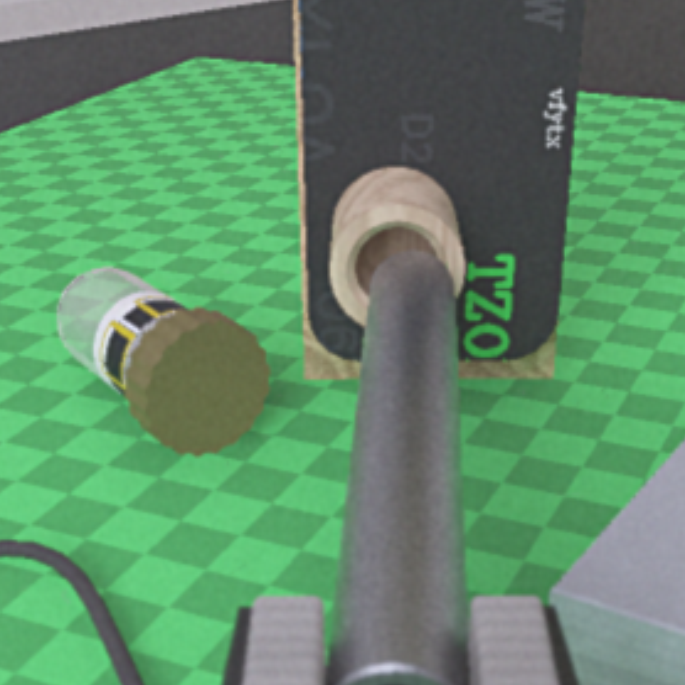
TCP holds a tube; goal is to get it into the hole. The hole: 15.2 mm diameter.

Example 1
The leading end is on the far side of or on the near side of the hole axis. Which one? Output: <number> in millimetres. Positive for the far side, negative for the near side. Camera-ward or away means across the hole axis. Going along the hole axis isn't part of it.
1.5

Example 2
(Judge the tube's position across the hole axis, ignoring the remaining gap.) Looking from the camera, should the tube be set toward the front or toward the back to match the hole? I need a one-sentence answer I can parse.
It should be set toward the front.

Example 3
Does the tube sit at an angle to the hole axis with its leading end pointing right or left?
right

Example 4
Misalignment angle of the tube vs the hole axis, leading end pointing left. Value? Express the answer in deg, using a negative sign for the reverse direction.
-3

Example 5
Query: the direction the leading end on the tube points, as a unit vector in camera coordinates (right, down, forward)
[0.05, -0.53, 0.85]

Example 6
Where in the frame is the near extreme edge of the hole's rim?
(394, 230)

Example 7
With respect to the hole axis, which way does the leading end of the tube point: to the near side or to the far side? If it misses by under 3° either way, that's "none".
none

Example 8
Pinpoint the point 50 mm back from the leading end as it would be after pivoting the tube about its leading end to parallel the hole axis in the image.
(423, 420)

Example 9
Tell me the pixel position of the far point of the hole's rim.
(400, 310)

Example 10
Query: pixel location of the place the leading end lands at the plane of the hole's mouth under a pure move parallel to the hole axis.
(411, 278)

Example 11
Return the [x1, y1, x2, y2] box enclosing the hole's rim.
[355, 230, 439, 310]

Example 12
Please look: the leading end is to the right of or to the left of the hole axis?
right

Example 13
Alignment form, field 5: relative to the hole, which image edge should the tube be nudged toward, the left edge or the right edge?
Left edge

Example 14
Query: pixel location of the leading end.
(412, 291)
